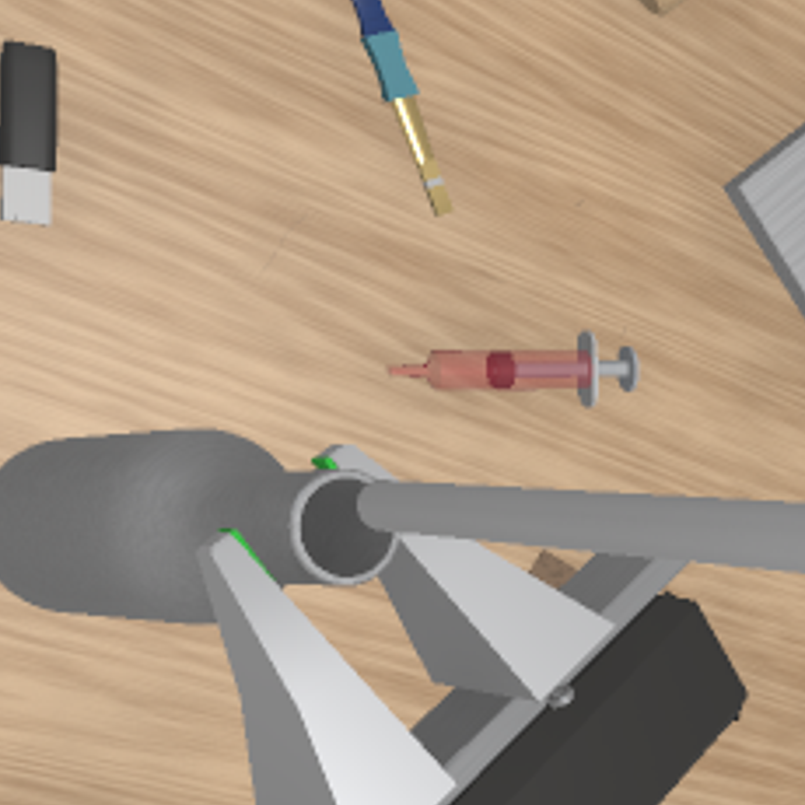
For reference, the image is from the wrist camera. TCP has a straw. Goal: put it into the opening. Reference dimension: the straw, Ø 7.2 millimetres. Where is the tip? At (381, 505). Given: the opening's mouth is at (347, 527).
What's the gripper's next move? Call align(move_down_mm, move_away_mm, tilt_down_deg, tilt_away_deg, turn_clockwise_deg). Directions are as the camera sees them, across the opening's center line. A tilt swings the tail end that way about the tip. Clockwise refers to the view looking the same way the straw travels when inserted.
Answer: align(3.3, 10.2, -2, 5, 0)
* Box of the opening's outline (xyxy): [299, 477, 393, 577]
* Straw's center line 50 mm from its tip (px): (574, 520)
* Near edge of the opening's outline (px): (299, 528)
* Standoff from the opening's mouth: 28 mm
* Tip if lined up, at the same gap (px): (446, 528)
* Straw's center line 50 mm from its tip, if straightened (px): (602, 502)
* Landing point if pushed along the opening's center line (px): (284, 506)
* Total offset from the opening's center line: 11 mm
